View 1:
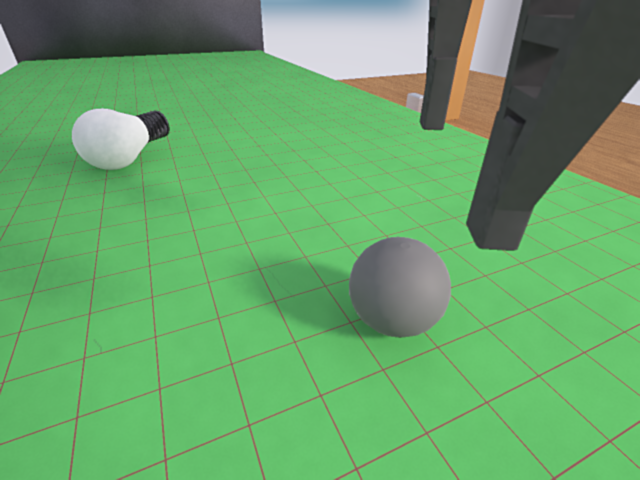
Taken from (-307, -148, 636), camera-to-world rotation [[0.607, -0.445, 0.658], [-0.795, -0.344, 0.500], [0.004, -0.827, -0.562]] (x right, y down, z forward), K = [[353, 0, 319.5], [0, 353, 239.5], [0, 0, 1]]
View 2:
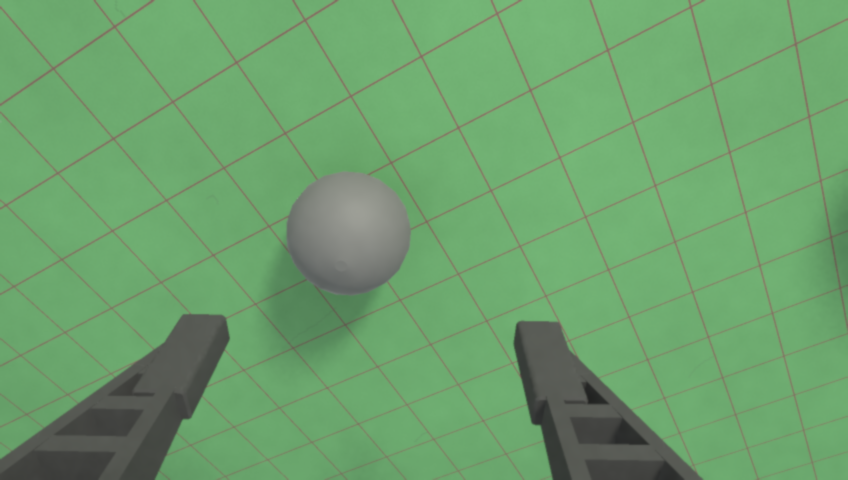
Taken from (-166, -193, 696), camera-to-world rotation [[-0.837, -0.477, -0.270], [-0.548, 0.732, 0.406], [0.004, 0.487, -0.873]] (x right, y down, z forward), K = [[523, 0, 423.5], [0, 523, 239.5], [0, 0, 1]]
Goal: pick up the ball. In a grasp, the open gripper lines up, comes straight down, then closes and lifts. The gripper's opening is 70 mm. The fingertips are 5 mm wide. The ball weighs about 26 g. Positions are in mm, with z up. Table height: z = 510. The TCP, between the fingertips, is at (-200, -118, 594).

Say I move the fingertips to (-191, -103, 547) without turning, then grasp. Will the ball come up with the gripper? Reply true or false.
false

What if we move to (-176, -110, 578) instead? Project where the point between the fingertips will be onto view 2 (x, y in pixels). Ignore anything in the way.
(284, 270)

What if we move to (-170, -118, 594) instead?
(257, 273)

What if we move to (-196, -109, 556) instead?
(357, 264)

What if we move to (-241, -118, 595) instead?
(504, 398)

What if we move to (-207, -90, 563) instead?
(353, 335)

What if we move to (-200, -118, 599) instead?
(370, 344)
